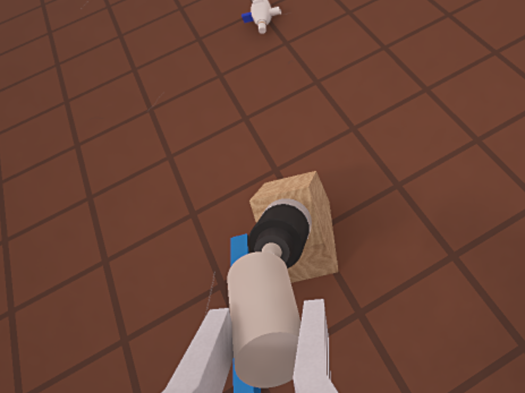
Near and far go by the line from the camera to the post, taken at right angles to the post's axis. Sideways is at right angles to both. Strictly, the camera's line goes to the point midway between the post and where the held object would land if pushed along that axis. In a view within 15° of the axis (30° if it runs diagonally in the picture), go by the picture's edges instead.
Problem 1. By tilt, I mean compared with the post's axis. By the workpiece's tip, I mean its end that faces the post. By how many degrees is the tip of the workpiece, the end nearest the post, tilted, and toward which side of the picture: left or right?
20.9° to the left
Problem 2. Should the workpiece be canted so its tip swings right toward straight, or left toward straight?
Right
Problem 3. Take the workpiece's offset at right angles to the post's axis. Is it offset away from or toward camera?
Toward
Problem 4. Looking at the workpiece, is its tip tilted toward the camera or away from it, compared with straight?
toward
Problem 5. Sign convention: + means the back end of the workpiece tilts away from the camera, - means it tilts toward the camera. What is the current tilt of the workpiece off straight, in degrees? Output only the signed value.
+4.5
